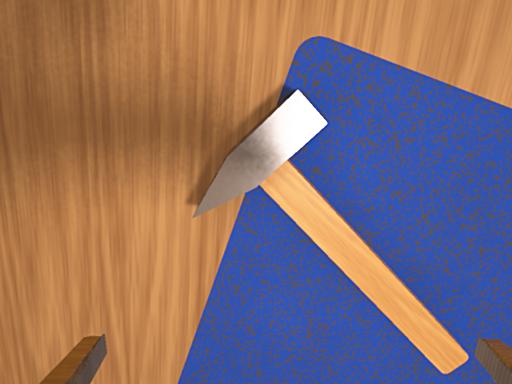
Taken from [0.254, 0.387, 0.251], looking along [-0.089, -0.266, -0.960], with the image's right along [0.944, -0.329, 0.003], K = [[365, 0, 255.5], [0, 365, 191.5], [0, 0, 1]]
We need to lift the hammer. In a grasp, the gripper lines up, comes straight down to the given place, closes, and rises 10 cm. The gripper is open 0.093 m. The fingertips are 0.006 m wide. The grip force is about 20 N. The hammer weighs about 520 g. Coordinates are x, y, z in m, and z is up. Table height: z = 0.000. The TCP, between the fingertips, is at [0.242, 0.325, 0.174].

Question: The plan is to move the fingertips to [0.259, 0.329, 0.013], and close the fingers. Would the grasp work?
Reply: No
